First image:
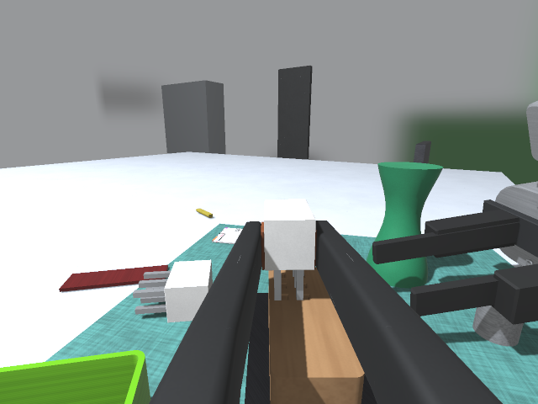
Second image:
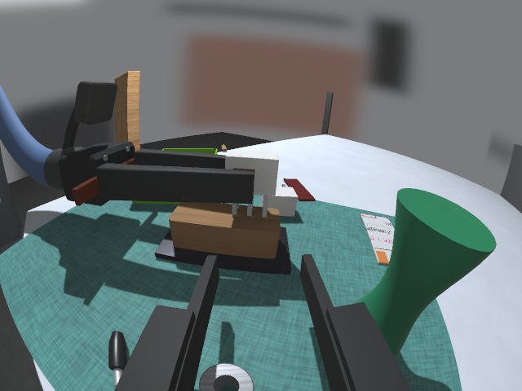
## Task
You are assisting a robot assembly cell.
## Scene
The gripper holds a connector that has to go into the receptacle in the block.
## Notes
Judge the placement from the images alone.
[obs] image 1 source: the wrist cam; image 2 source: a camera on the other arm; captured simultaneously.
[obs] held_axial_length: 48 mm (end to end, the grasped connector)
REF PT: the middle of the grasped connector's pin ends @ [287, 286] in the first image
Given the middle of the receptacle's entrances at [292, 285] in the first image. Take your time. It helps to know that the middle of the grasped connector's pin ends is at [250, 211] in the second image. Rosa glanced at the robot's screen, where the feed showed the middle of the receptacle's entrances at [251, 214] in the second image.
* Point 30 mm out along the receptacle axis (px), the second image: [254, 179]
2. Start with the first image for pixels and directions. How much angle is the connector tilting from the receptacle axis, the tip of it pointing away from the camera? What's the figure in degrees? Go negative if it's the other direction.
+1
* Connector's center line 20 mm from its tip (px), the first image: [287, 255]
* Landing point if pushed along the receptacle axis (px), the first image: [287, 287]
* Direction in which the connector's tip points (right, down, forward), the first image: [0.02, 0.96, 0.28]
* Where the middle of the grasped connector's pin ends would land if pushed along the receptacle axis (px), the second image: [250, 212]
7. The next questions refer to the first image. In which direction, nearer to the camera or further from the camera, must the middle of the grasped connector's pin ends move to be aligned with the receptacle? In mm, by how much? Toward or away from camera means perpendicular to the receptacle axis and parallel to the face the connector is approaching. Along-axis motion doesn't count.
2.2 mm further
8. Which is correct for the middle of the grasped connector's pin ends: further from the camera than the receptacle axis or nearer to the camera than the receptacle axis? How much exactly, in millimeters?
2.2 mm nearer
